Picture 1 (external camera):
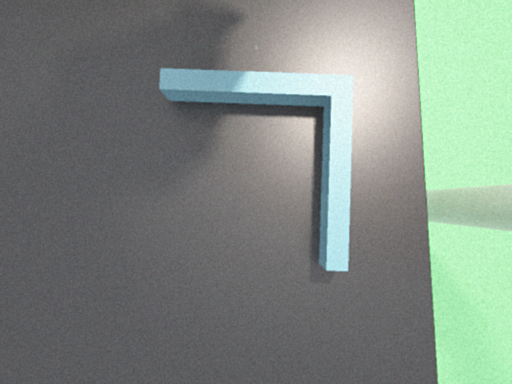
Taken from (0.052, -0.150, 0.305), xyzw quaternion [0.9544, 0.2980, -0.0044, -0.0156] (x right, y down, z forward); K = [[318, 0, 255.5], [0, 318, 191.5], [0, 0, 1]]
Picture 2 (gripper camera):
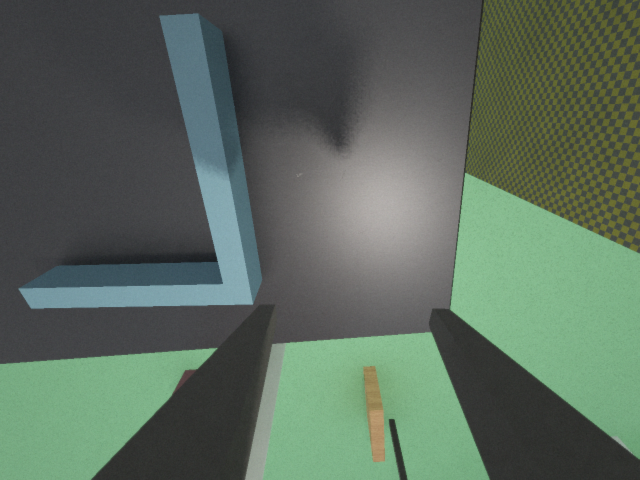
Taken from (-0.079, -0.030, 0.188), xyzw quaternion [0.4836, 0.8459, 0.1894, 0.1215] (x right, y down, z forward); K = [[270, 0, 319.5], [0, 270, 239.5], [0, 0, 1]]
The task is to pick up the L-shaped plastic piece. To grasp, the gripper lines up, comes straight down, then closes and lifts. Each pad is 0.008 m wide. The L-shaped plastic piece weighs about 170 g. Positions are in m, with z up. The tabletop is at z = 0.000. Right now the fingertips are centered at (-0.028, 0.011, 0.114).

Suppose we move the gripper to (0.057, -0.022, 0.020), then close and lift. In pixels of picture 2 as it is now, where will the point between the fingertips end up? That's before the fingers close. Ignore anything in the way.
(243, 286)

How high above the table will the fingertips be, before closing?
0.020 m

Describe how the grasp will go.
A finger hits the L-shaped plastic piece on the way in.
